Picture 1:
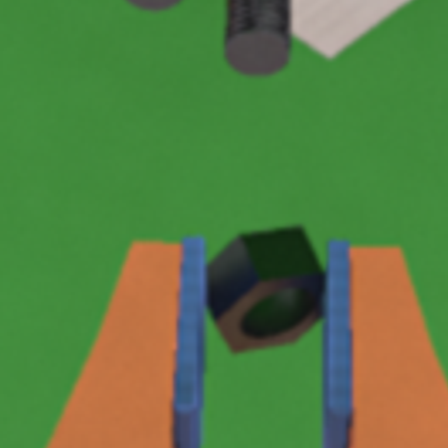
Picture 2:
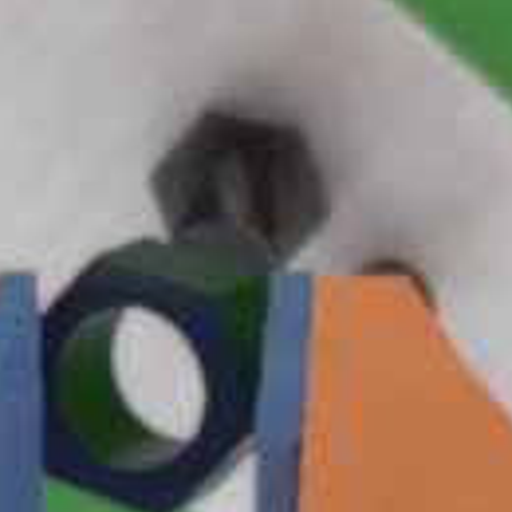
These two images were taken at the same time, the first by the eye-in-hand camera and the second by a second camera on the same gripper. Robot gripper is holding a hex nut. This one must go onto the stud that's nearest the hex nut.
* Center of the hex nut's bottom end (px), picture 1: (255, 264)
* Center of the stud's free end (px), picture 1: (257, 55)
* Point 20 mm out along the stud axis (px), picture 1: (253, 235)
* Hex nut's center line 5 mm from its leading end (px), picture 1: (277, 313)
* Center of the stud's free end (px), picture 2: (219, 278)
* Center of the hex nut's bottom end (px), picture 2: (183, 361)
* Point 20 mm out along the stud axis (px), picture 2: (191, 396)
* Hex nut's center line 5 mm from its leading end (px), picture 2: (129, 387)
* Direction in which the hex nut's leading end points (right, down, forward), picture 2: [0.37, -0.03, 0.93]
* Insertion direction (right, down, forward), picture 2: [0.00, -0.09, 1.00]
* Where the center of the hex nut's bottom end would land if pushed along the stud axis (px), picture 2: (215, 240)
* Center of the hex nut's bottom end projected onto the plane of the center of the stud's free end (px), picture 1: (259, 71)
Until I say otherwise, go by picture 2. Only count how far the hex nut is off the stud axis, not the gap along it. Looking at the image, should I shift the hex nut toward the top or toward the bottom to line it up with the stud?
Shift it toward the bottom of the image.
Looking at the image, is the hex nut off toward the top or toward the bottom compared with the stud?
It's off toward the top of the image.
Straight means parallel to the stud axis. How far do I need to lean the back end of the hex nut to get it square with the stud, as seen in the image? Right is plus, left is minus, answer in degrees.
21°
